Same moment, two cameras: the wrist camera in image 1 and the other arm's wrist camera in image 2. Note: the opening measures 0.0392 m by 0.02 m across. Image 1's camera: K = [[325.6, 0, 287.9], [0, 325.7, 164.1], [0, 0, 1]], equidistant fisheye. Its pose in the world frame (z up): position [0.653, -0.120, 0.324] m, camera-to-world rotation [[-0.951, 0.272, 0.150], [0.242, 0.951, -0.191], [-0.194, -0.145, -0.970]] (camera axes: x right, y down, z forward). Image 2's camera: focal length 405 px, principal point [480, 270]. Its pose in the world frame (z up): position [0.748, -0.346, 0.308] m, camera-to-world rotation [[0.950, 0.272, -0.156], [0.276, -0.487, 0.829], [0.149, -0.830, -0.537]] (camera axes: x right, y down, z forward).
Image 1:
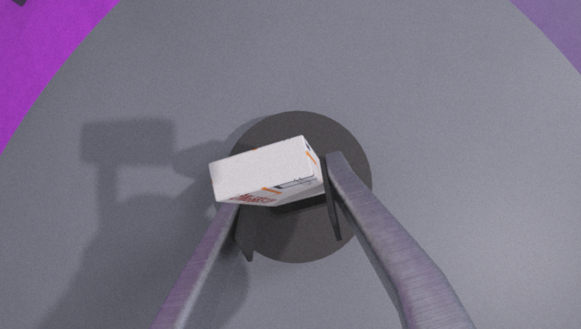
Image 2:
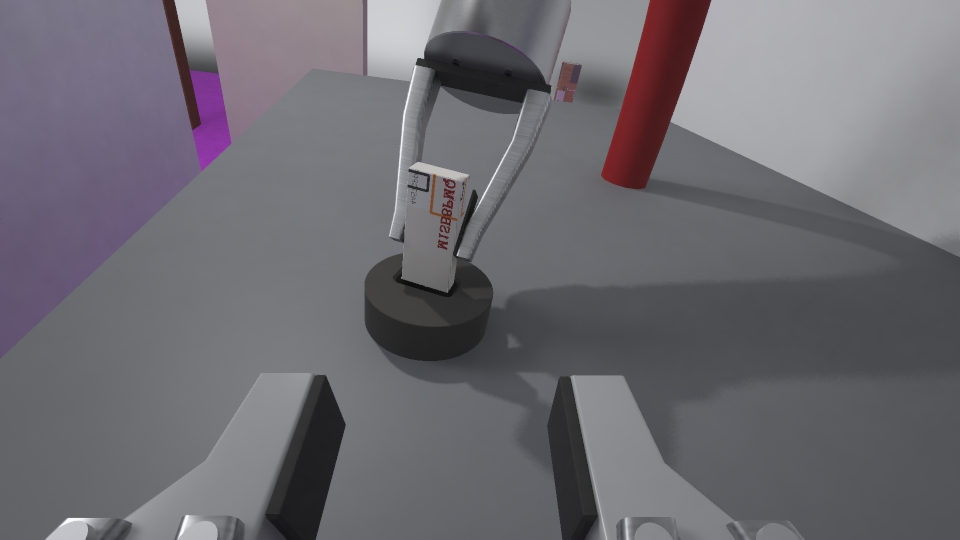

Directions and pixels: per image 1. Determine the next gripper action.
It's lined up and straight, so push it straight in.
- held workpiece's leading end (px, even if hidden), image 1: [299, 187]
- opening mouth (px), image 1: [301, 189]
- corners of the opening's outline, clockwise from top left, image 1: [262, 181], [332, 161], [342, 198], [271, 216]
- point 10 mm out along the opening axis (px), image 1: [298, 188]
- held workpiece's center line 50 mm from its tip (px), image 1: [277, 177]
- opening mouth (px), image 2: [427, 280]
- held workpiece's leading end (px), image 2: [427, 281]
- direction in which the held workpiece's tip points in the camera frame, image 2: [-0.16, 0.83, 0.54]
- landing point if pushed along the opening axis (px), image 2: [427, 281]
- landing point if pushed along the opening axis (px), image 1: [299, 187]
